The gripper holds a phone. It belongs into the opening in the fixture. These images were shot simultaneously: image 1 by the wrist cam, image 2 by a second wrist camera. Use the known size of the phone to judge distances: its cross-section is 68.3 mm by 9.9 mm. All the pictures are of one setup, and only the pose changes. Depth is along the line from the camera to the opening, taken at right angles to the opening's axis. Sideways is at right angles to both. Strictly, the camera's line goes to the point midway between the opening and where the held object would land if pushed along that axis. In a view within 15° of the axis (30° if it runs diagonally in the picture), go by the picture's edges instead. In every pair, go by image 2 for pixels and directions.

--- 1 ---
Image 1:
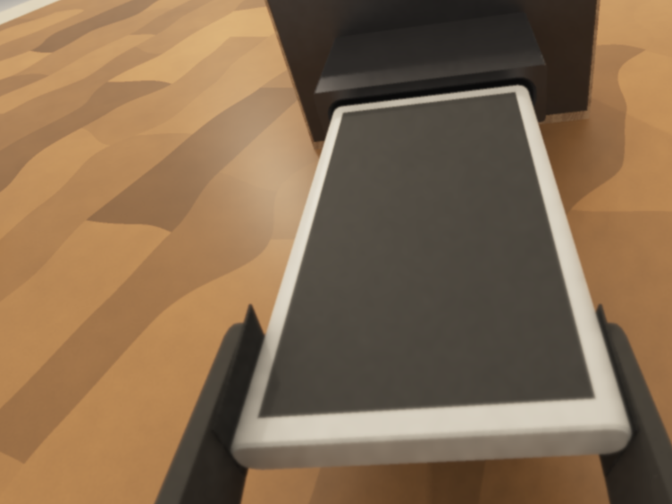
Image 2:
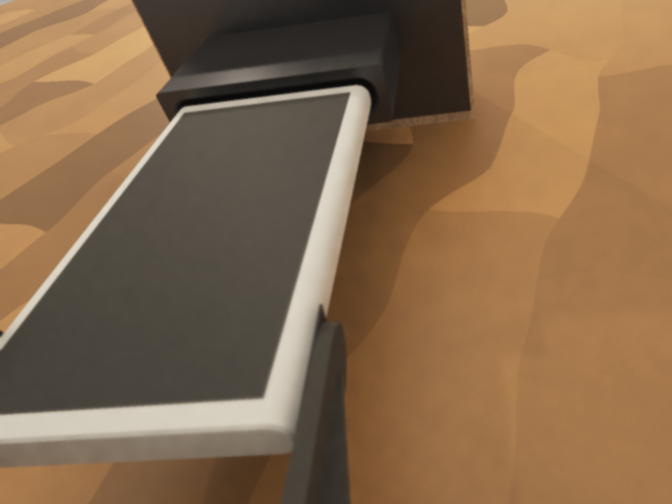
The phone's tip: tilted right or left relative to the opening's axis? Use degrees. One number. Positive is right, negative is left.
+0.2
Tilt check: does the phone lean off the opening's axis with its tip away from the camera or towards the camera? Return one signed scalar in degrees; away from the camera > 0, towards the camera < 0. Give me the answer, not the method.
+0.1
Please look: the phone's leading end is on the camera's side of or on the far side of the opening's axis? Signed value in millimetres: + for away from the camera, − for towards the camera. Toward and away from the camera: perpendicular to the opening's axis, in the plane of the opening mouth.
+0.4
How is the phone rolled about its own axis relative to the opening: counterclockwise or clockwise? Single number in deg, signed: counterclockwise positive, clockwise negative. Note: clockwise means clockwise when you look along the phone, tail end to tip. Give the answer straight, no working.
0.0
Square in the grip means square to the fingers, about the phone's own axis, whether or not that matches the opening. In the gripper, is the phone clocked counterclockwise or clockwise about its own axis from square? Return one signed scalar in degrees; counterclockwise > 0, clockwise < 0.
+7.8
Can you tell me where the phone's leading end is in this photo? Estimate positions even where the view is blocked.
(274, 108)
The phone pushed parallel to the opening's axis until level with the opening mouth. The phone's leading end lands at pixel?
(274, 108)

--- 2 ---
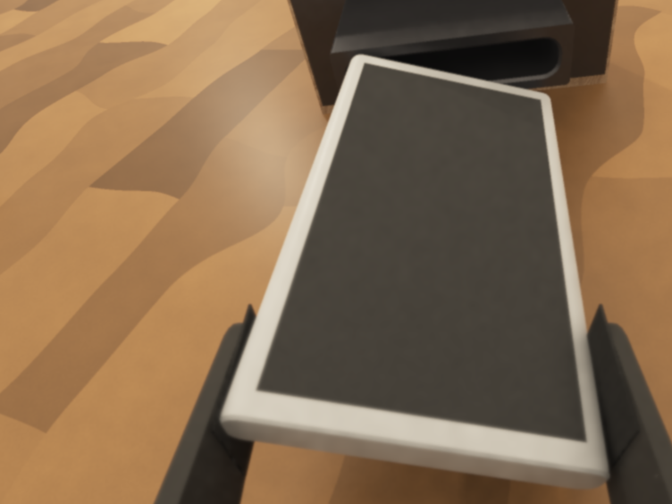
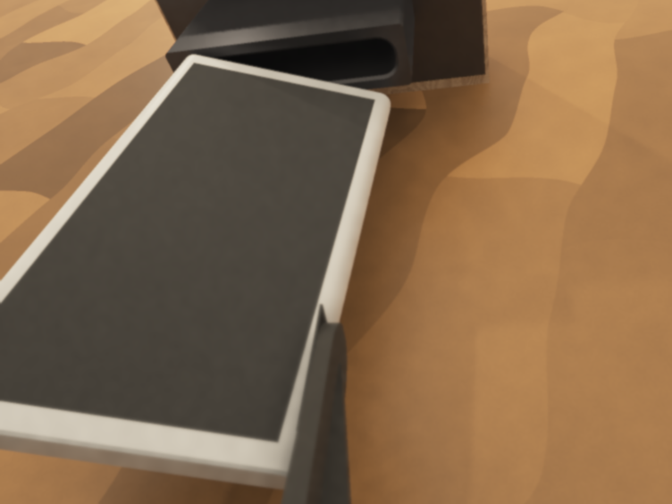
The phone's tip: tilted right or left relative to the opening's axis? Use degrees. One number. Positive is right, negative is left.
+3.4
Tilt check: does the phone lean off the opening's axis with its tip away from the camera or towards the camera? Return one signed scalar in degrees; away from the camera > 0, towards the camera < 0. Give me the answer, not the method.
-3.6
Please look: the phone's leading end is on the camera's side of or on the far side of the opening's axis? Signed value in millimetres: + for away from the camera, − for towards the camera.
+3.7
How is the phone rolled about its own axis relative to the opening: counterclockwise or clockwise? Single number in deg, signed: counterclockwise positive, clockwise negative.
-17.5
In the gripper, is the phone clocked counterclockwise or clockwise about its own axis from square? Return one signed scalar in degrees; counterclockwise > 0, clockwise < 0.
-10.3
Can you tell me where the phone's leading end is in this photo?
(290, 86)
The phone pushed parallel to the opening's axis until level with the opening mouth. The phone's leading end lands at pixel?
(292, 80)

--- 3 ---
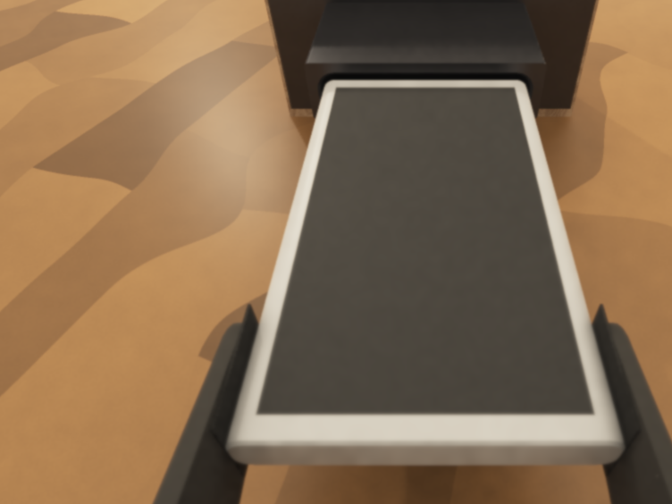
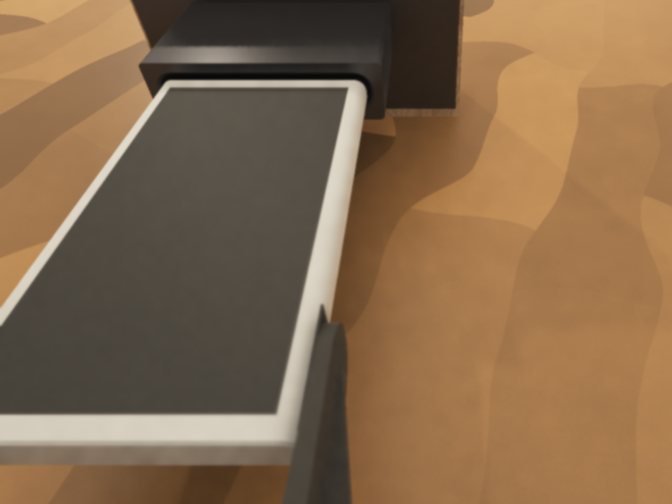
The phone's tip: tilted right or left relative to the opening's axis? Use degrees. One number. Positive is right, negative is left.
0.0
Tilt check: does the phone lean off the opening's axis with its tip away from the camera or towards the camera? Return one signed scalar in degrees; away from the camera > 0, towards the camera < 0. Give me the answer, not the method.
0.0
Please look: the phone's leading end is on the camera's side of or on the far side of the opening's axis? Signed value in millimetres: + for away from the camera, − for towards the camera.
0.0
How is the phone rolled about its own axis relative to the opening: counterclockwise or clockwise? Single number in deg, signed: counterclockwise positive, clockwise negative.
0.0
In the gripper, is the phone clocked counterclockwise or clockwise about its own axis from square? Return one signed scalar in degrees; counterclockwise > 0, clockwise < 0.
0.0
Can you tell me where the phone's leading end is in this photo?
(266, 92)
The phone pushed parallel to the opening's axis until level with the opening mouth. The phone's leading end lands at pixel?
(266, 92)

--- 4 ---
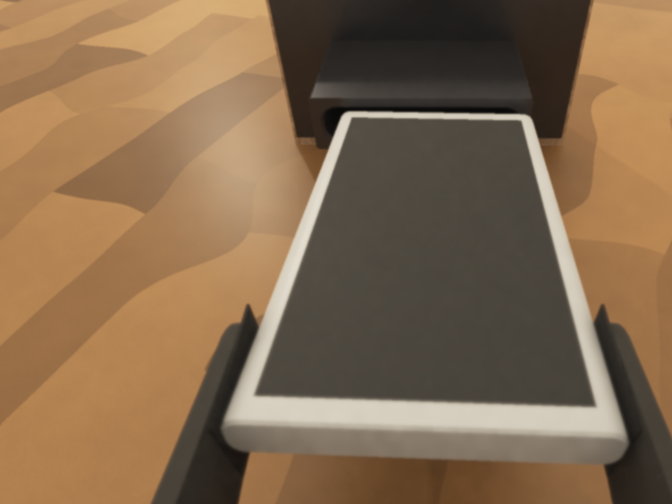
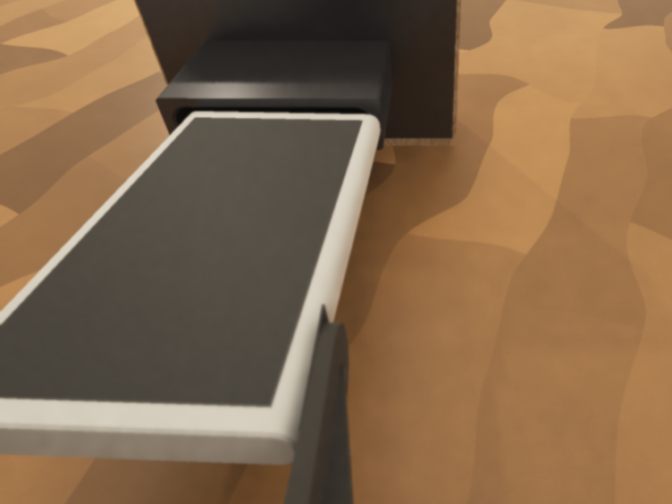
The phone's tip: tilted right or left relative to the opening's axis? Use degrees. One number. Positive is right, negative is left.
+3.7
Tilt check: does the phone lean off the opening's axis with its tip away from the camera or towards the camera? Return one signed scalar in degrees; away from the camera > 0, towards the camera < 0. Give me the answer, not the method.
+3.6
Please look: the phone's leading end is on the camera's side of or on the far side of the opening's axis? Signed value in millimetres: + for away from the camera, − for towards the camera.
-4.6
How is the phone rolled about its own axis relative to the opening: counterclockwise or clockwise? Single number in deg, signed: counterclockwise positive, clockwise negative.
-0.2
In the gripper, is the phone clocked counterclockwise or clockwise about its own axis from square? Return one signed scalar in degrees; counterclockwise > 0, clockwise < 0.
-0.1
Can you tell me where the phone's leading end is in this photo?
(285, 125)
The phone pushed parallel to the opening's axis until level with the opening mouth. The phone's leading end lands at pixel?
(287, 120)
